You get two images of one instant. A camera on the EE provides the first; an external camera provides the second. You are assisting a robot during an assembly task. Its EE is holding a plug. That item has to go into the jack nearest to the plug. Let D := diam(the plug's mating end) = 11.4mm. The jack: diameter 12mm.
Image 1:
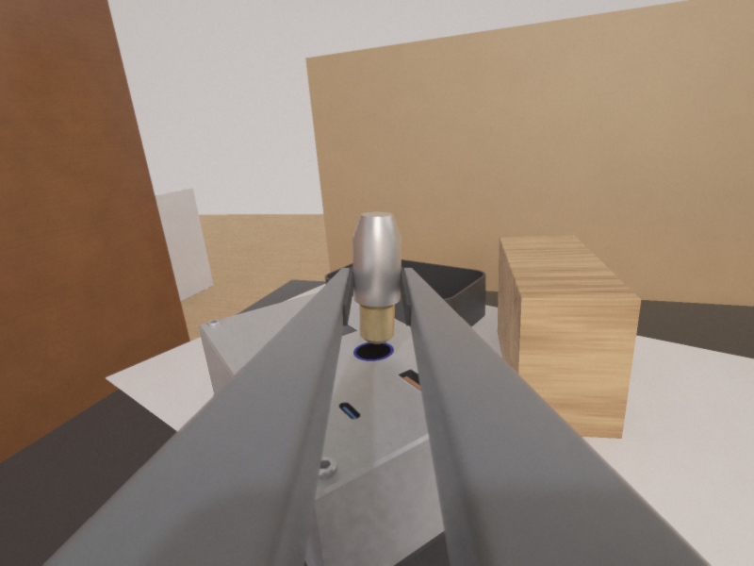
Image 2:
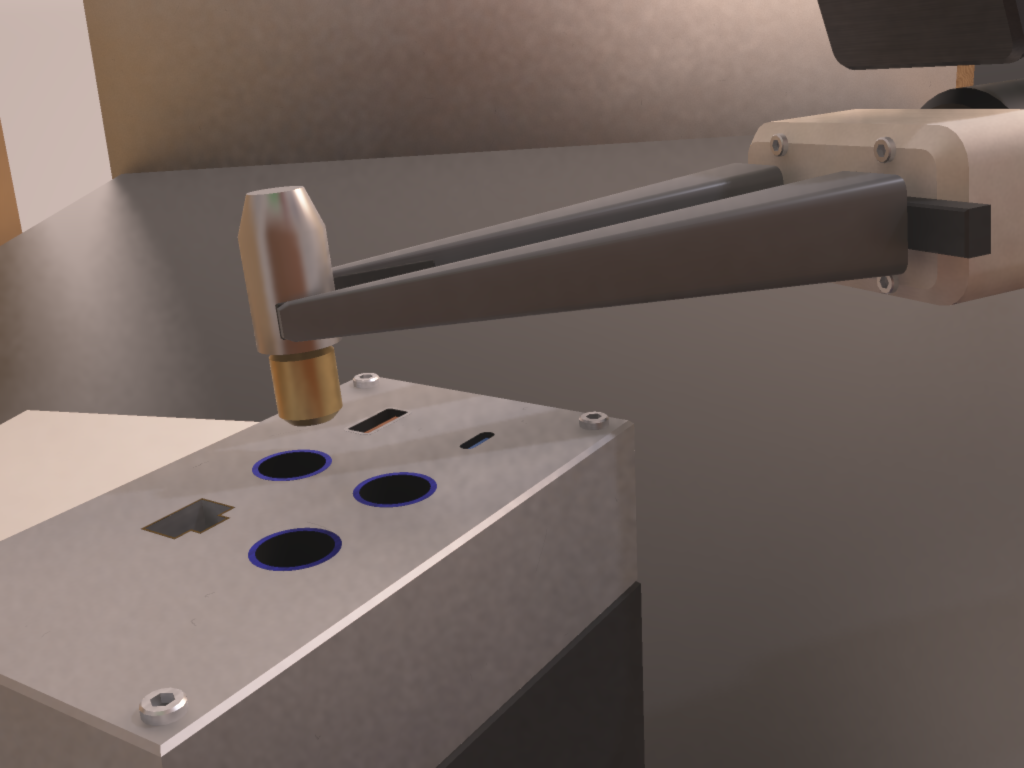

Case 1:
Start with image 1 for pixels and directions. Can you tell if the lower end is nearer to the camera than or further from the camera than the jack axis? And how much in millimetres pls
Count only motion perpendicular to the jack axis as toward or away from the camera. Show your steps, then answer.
Image 1: lower end at (376, 338), jack at (373, 351)
Image 2: lower end at (312, 419), jack at (292, 464)
Let g be the gap along the axis, d the offset away from image 1's camera, and s the offset to the right in image 1
s ≈ 1.5 mm
In image 1 it looks 4.0 mm out along the axis: 0.88 g + 0.47 d = 4.0
In image 2 it looks 4.5 mm across the axis (right is positive): -0.97 d - 0.23 s = 4.5
Solving: g = 7.2 mm, d = -5.0 mm
Answer: Nearer, 5.0 mm
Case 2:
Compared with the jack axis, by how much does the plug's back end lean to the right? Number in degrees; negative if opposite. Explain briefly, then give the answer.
Lower end at (376, 338)
30 mm back along its center line: (376, 249)
If it were straight, that would be at (369, 250)
The difference has a component of 7.3 px to the right
At about 3.26 px/mm, that's 7.3 / 3.26 = 2.2 mm
Its back end leans asin(2.2 / 30) = 4° that way, so its lower end points to the left
Answer: 4
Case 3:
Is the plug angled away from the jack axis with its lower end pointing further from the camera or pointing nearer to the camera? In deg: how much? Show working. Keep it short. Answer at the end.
If it were straight, the plug would be seen about 63° from end-on
It's seen about 65° from end-on
Its back end leans 65 - 63 = 2° further from the camera, so its lower end points nearer to the camera
Answer: Nearer, 2°
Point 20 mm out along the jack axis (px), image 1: (368, 297)
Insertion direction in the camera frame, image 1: [0.07, 0.94, 0.33]
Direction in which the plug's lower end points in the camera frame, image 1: [0.00, 0.95, 0.31]
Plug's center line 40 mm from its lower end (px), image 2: (275, 195)
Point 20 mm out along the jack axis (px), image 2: (278, 357)
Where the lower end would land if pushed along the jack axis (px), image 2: (316, 456)
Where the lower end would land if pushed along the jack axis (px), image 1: (378, 357)
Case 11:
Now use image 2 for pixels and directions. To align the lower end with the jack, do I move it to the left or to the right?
Left
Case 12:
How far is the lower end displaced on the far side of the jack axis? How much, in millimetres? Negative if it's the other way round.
2.6
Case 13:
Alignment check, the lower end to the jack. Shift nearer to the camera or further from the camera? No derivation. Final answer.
Nearer
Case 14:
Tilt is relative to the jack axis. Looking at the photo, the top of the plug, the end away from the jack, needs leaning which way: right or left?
right
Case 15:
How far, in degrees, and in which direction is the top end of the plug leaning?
2° to the left
